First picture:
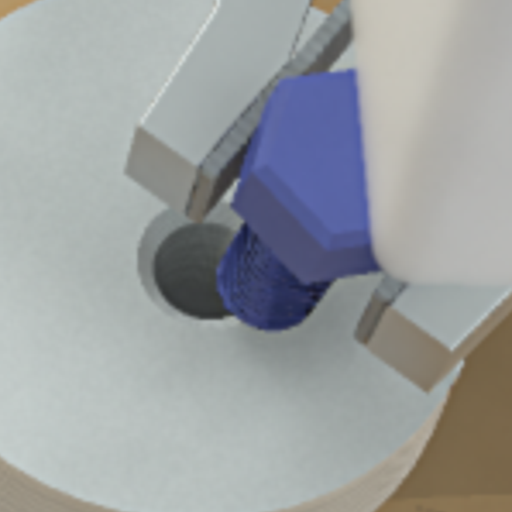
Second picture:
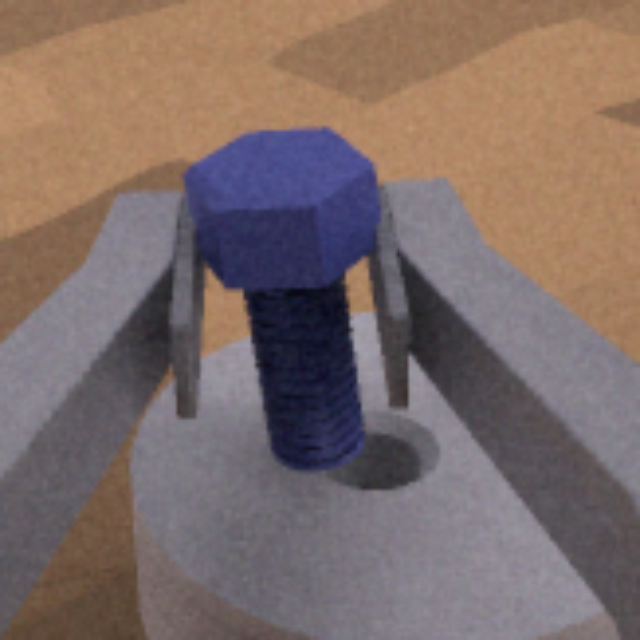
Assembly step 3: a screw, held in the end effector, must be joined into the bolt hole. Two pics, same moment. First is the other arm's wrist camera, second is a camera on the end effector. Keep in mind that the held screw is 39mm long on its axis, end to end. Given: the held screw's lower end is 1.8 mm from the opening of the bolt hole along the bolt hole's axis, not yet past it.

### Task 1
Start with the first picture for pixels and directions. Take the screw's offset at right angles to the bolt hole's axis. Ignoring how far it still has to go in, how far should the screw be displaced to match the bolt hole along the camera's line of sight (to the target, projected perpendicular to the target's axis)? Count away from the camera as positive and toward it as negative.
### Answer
+2 mm
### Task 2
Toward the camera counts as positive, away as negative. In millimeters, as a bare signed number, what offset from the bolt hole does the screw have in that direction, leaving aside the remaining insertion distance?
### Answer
2
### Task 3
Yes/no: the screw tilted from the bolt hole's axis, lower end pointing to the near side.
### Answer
no
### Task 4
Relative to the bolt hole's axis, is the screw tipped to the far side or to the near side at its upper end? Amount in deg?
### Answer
3° to the near side
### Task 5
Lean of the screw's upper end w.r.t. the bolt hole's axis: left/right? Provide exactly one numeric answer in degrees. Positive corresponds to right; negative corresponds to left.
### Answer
7
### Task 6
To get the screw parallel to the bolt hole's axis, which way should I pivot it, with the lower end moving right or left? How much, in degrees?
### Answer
7° right
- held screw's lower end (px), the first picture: (267, 283)
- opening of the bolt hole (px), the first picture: (209, 262)
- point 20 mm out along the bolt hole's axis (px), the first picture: (228, 181)
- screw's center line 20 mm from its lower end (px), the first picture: (311, 219)
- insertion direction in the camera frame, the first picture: [-0.02, 0.49, 0.87]
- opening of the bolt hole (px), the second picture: (373, 449)
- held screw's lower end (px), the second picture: (318, 444)
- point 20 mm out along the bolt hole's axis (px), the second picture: (380, 312)
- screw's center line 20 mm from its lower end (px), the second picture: (297, 306)
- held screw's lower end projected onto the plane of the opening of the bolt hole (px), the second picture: (317, 456)
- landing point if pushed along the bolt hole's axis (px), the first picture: (265, 290)
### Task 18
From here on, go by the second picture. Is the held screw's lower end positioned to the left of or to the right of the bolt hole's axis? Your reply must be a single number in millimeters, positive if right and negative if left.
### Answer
-7
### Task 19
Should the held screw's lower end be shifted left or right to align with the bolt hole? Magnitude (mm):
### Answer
7 mm right
